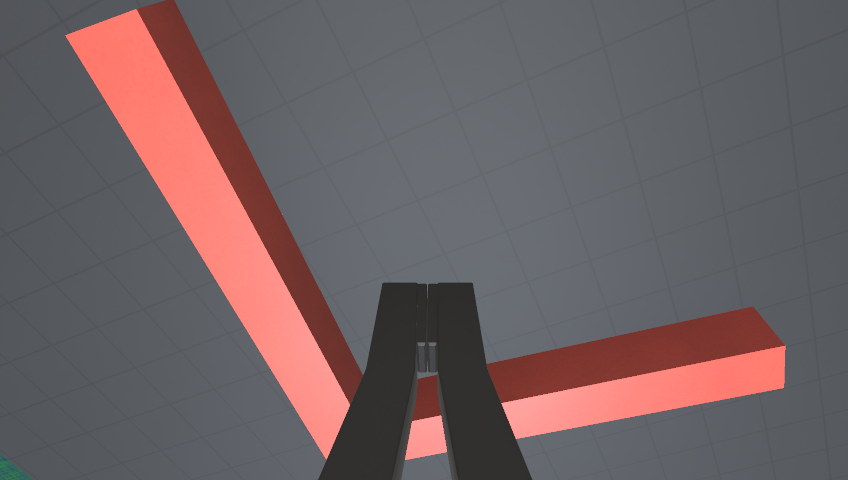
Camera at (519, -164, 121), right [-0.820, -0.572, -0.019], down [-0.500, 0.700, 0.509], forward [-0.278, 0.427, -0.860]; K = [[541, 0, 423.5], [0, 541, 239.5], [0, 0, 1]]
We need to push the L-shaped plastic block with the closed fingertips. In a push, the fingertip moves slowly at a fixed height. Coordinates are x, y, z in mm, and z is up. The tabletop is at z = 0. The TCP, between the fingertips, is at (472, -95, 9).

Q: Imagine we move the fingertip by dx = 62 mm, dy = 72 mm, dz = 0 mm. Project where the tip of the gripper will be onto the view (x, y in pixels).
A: (100, 363)

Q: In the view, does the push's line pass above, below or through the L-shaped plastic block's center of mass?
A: Above it

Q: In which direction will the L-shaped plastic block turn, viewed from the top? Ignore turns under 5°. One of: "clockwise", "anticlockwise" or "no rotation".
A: anticlockwise
